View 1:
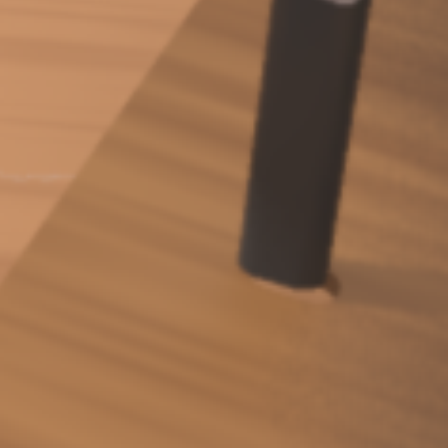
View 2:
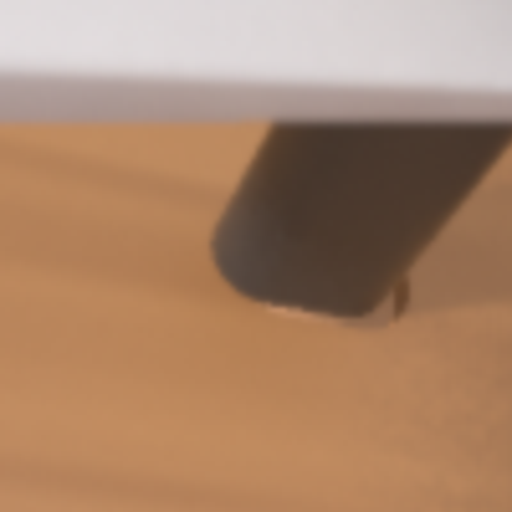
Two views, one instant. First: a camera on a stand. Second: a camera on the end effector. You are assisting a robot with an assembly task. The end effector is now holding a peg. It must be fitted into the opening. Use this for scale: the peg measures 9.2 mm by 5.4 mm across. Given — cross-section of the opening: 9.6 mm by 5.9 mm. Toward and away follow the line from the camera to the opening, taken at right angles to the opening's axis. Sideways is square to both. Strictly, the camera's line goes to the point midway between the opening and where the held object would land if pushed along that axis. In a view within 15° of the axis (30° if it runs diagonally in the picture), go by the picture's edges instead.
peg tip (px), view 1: [282, 270]
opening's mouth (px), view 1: [293, 277]
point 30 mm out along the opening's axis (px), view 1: [346, 41]
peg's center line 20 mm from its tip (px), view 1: [304, 113]
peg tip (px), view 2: [300, 264]
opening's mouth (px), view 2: [321, 270]
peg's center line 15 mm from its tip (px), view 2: [365, 168]
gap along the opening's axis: 0.04 cm
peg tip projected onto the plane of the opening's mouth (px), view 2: [298, 266]
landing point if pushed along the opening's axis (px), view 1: [281, 273]
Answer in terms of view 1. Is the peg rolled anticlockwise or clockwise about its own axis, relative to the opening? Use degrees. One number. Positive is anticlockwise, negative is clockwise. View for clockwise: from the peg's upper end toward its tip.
0
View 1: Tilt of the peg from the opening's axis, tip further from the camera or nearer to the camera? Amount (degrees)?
1 degree nearer
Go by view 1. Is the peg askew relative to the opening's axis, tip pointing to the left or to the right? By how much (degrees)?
3 degrees right
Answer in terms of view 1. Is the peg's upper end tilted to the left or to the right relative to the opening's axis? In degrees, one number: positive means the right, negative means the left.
-3
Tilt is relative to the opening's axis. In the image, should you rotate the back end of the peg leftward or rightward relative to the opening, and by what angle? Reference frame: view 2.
Rightward, 3°
